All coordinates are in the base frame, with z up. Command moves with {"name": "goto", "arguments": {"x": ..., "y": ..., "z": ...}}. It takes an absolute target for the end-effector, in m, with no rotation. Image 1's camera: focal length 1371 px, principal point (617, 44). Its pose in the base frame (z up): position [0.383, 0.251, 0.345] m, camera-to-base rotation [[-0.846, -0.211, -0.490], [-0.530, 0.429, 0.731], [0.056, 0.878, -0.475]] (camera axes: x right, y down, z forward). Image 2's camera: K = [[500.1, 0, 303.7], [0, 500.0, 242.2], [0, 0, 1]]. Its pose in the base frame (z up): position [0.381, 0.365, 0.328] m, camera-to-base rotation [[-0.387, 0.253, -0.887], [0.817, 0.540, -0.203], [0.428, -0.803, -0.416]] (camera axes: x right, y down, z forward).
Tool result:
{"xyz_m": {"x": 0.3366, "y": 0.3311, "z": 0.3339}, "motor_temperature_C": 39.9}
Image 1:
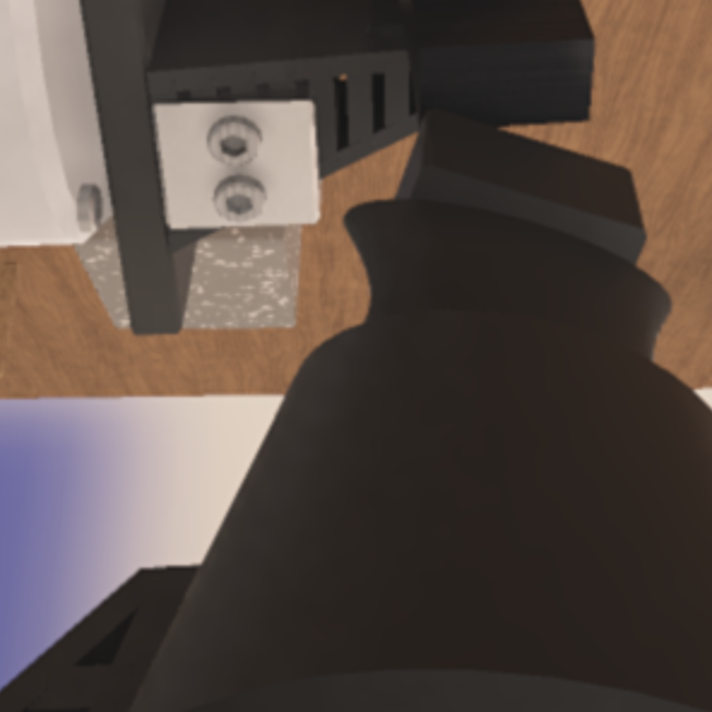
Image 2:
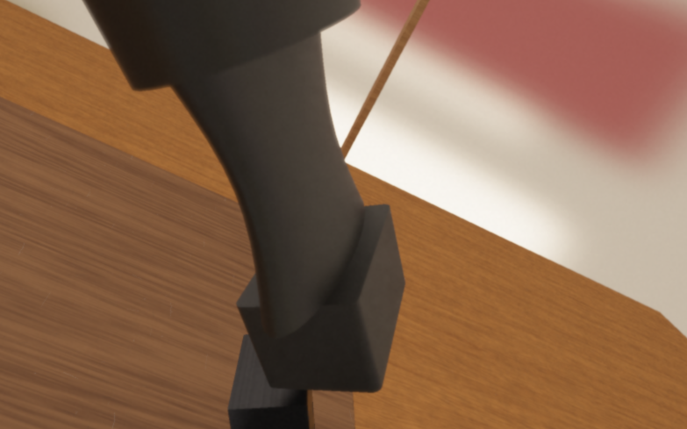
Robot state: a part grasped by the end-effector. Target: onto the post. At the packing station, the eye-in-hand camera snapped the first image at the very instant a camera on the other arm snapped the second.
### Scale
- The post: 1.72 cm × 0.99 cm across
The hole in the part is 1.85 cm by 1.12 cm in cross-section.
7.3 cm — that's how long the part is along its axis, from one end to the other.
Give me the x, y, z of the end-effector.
{"x": 0.3366, "y": 0.3311, "z": 0.3339}
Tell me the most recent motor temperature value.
39.9 C
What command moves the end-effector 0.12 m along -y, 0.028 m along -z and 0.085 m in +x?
{"name": "goto", "arguments": {"x": 0.4216, "y": 0.2111, "z": 0.3059}}
